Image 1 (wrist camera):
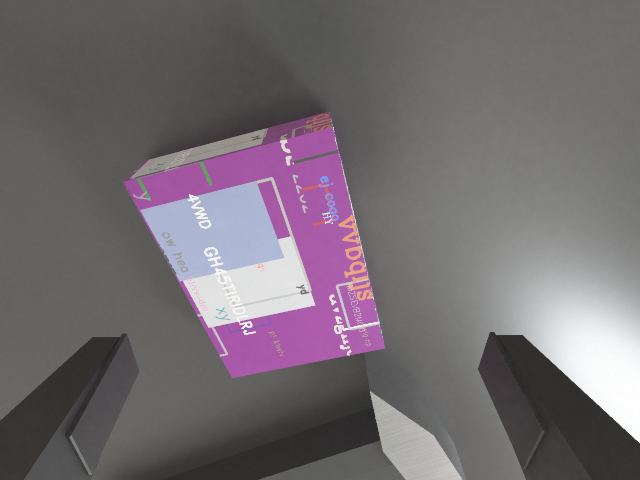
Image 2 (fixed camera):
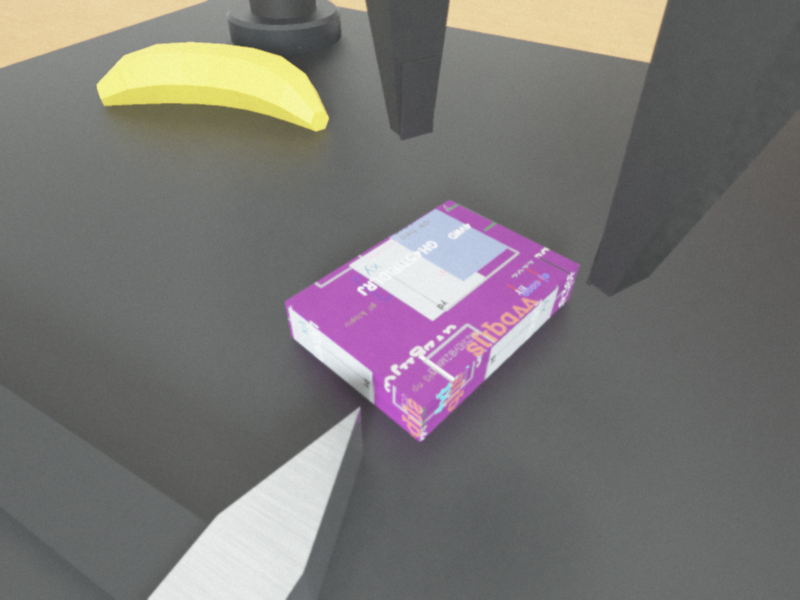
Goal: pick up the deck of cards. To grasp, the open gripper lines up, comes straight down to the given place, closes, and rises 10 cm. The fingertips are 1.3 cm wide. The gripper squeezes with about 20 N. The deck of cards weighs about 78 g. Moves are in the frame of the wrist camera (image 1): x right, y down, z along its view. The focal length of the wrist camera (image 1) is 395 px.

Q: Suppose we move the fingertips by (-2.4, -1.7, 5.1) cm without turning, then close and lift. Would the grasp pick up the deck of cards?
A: No
